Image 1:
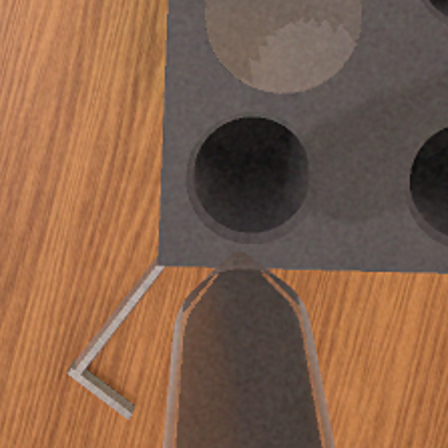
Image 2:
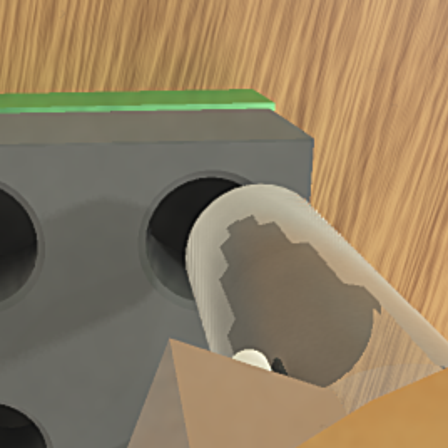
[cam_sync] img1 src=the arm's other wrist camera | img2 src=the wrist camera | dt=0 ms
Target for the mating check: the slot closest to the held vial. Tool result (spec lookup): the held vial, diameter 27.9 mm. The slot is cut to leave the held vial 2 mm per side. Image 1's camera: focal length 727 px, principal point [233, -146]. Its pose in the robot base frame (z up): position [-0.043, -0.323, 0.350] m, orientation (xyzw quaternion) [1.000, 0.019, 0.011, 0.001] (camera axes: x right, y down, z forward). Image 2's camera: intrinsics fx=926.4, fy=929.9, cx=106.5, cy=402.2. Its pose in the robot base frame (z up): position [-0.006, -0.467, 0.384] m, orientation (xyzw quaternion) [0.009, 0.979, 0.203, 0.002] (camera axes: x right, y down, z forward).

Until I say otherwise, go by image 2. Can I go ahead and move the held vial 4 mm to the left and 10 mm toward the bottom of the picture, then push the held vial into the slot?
Yes. It's already straight, so go ahead.
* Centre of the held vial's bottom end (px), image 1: [238, 265]
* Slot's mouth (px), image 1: [252, 178]
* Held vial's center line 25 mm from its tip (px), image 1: [242, 337]
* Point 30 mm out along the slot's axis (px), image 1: [258, 237]
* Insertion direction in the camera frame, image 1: [-0.02, 0.00, 1.00]
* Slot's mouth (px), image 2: [209, 243]
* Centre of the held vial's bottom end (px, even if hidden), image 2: [240, 227]
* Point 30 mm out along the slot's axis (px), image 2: [223, 276]
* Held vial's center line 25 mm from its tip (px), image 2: [256, 255]
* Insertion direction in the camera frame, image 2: [0.00, -0.40, 0.92]
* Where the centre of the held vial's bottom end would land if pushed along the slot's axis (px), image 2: [226, 204]
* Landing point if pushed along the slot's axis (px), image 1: [236, 213]
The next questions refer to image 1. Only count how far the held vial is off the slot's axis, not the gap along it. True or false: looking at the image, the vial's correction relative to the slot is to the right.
True
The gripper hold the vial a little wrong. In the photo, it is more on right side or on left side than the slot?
Left side
